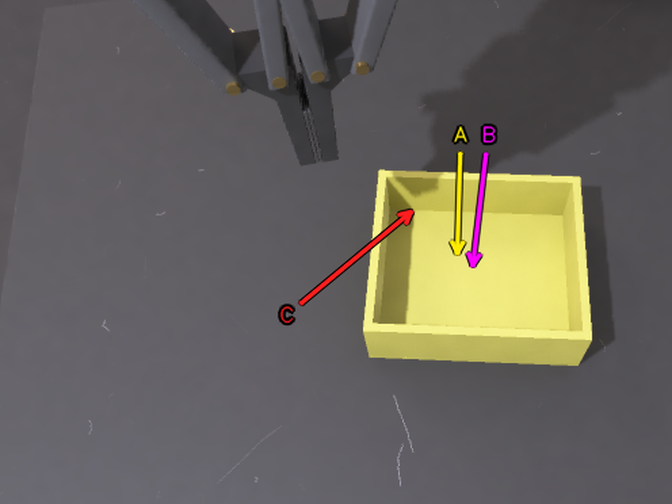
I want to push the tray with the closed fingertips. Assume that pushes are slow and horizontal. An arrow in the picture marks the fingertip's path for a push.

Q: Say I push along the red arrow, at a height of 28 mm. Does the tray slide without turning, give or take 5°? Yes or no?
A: No
